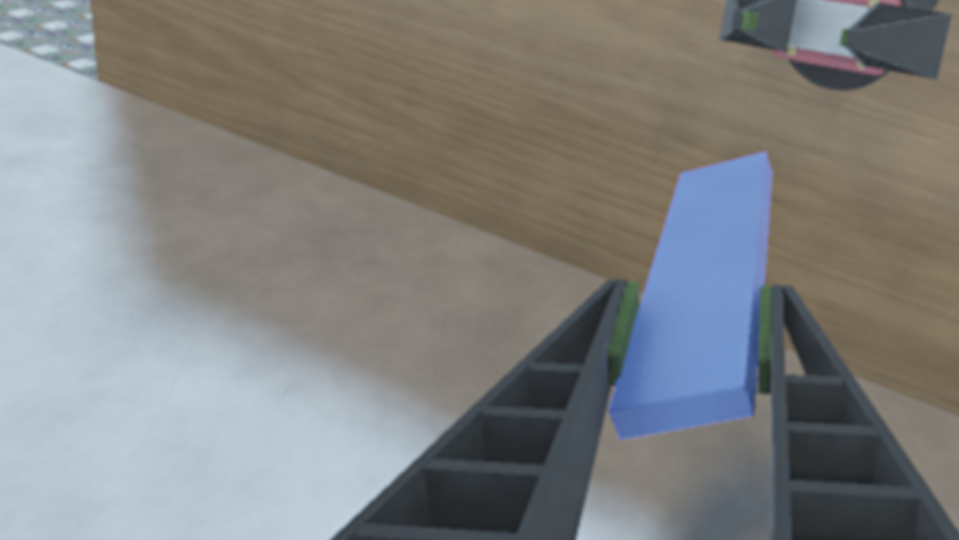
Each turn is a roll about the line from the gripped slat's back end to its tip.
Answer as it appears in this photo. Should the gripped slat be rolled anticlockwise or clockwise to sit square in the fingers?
Clockwise

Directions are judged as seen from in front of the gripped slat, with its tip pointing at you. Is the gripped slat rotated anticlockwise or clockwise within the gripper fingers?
Clockwise

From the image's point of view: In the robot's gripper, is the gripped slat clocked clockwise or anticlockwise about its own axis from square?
Anticlockwise

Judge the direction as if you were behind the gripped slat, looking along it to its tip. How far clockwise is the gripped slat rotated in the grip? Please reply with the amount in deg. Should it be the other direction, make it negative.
-16.9
